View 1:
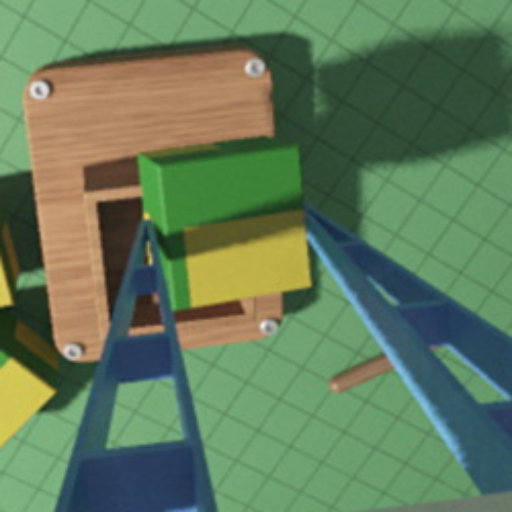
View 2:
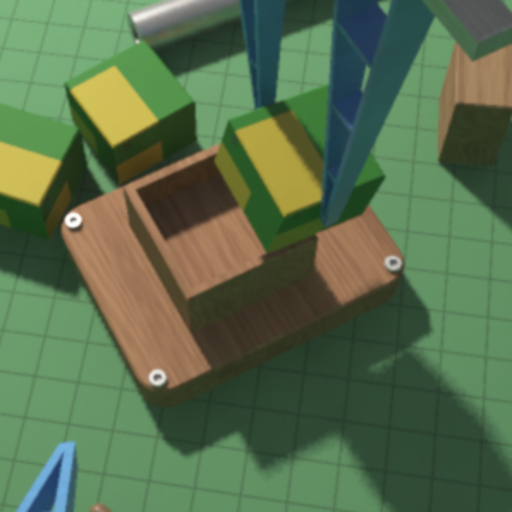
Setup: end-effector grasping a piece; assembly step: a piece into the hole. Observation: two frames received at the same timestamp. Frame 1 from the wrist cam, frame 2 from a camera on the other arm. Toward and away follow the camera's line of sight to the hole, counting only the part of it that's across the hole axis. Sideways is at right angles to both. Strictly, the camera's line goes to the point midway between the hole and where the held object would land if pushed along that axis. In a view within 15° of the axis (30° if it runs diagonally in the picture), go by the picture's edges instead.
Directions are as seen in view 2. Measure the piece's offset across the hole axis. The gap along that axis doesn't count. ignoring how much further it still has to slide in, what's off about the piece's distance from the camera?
it's too far

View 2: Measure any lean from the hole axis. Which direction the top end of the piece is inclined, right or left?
It is inclined to the right.

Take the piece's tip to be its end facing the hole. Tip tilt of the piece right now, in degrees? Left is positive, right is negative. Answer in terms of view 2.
+10.6°

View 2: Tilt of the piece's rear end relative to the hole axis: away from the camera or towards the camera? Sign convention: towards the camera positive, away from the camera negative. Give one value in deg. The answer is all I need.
2.0

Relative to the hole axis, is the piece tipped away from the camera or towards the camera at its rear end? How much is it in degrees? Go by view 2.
Towards, 2.0 degrees
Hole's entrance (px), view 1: (173, 259)
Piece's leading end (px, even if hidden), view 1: (207, 207)
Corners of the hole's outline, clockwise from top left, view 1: (95, 201), (238, 185), (246, 314), (110, 331)
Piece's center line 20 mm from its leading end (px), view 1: (231, 223)
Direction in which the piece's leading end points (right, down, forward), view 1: [-0.19, -0.08, 0.98]
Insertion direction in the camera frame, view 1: [-0.08, -0.24, 0.97]
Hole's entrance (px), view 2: (219, 211)
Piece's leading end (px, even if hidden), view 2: (288, 189)
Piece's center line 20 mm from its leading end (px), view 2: (303, 155)
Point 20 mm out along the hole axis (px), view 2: (218, 177)
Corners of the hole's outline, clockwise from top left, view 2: (134, 189), (244, 140), (305, 234), (191, 288)
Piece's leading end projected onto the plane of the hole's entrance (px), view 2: (286, 209)
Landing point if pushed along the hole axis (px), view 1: (200, 192)
